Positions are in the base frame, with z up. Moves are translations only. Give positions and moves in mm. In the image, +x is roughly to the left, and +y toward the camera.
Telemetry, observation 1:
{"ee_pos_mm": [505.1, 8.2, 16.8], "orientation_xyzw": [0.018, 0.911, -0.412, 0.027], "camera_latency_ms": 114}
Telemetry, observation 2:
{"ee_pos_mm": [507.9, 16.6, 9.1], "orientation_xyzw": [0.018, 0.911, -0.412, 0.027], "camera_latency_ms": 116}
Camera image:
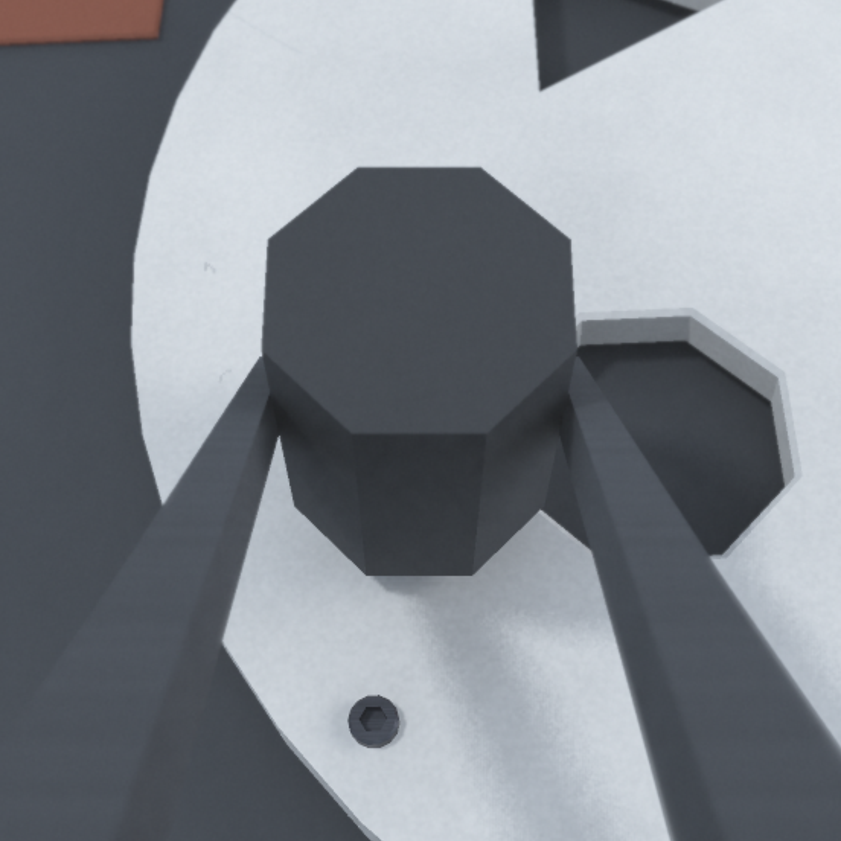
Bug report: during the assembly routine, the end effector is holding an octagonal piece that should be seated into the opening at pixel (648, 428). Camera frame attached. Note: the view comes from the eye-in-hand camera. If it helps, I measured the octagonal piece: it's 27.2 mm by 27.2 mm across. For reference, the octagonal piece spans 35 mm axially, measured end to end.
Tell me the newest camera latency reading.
116 ms
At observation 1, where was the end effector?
[505.1, 8.2, 16.8]
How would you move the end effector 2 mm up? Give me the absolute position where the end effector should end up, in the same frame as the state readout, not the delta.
[507.9, 16.6, 11.1]
